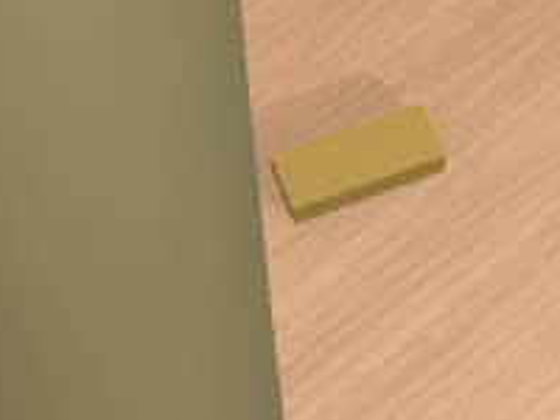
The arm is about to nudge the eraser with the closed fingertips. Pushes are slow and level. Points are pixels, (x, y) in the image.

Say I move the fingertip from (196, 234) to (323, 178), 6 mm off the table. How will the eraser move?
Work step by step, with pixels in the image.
In the image, it goes mostly right.
The center of mass is at (358, 163).
The push's line passes through the center of mass.
Pushing right, through the center of mass, slides it with almost no turn.
Answer: It slides along with almost no turn.
